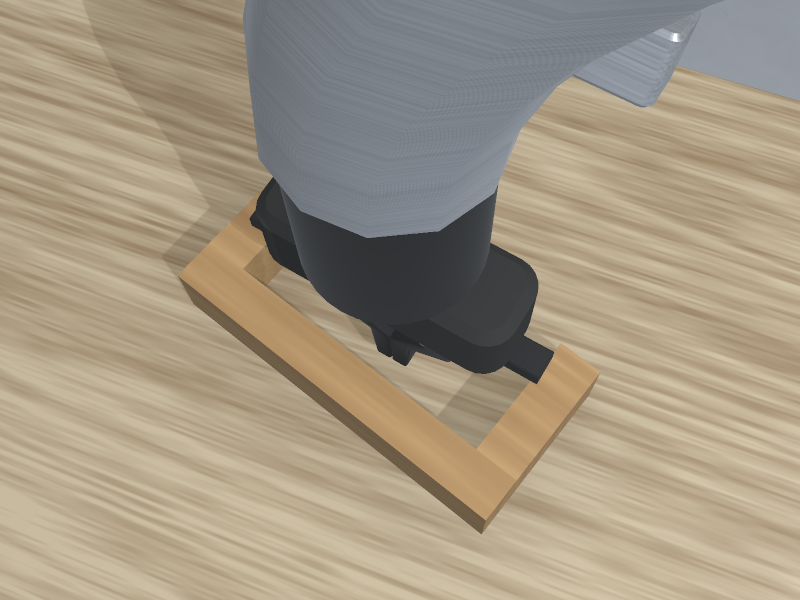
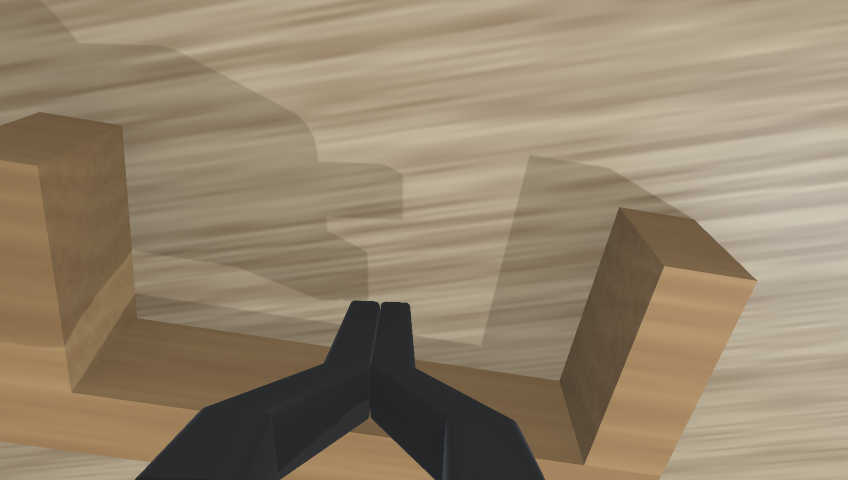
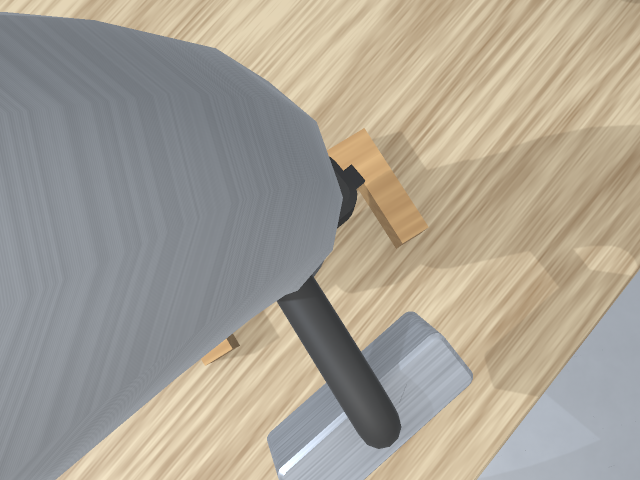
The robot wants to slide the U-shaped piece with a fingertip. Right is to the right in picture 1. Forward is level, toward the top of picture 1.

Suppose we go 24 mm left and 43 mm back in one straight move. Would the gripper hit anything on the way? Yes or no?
Yes
